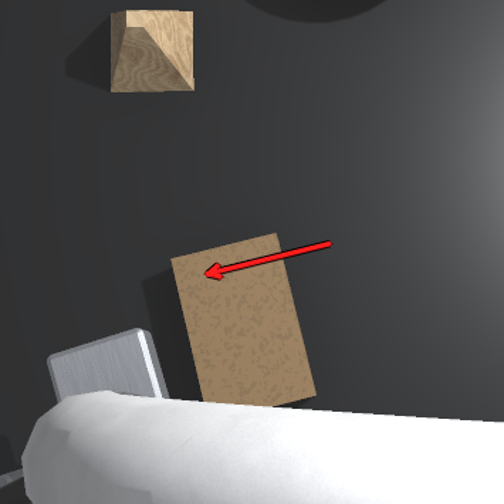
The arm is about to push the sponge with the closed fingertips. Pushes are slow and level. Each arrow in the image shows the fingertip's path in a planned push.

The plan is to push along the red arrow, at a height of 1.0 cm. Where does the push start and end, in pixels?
From (329, 243) to (207, 273)

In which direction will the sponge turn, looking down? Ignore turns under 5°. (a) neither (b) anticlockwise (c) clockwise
b
